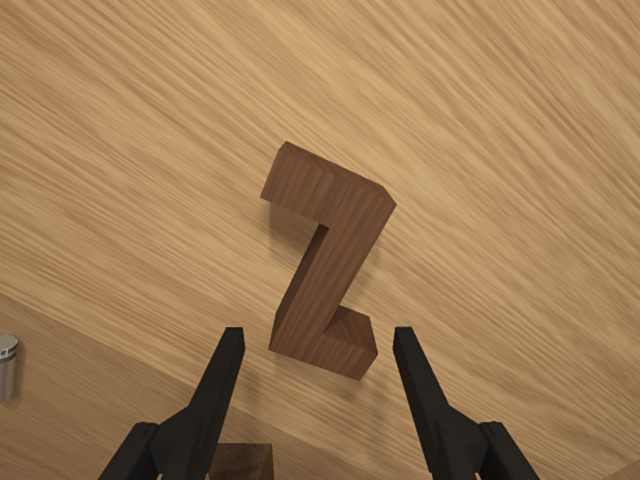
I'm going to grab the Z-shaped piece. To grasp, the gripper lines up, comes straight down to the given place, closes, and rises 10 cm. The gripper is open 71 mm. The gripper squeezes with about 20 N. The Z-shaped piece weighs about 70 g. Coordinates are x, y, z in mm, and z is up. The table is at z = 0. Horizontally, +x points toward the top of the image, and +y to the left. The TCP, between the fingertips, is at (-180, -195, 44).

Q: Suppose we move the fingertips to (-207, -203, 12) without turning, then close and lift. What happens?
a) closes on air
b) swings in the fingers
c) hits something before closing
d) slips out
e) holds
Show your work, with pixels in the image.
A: Open fingertips: (274, 336) and (392, 336)
Their height above the table: 12 mm
Way in: clear.
The fingers overlap it by 21 mm from their tips.
They meet a corner or a slope.
That's too steep for friction to hold.
Answer: d
